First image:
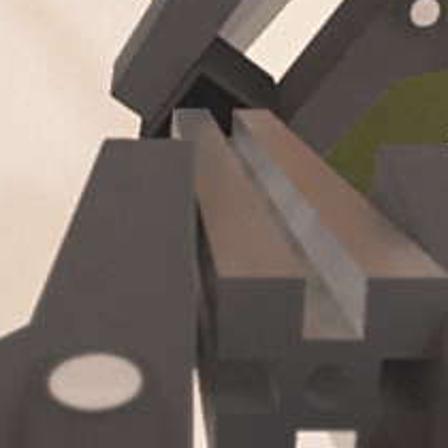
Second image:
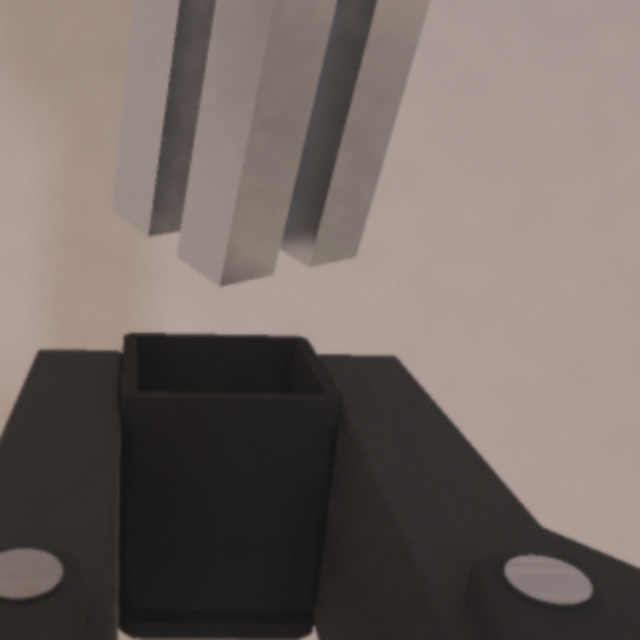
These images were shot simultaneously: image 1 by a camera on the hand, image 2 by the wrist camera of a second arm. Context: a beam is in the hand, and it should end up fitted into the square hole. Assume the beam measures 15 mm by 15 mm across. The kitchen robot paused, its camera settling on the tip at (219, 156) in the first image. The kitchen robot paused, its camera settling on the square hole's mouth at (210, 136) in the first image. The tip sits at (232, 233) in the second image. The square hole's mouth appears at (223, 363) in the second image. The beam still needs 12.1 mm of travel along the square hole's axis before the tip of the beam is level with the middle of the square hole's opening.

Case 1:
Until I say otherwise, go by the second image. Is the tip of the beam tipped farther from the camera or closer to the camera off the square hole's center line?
Farther

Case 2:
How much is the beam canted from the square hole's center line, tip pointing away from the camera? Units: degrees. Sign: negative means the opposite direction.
12

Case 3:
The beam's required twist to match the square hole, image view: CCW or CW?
CW

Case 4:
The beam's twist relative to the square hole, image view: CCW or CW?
CCW

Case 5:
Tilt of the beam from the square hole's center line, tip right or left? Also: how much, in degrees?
7 degrees left

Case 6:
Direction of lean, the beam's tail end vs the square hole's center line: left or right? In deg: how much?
7 degrees right

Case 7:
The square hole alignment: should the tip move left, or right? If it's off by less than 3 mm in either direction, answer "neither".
neither

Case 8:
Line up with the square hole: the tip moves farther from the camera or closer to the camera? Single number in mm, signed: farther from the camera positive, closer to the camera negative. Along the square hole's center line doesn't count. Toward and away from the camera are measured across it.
1.7

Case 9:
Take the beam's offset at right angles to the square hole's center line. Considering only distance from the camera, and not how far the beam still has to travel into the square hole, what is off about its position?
It is too close to the camera
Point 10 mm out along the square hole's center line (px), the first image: (211, 159)
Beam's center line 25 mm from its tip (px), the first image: (233, 187)
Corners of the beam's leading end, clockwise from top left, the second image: (111, 210), (243, 191), (355, 257), (219, 286)
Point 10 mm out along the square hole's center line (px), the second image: (230, 254)
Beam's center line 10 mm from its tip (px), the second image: (256, 113)
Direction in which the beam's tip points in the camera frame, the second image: [-0.13, 0.78, 0.61]
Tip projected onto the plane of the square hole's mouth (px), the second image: (224, 369)
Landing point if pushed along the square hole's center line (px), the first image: (217, 128)

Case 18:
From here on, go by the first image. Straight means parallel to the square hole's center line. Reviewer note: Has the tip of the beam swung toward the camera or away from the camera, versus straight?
The tip has swung 14° away from the camera.
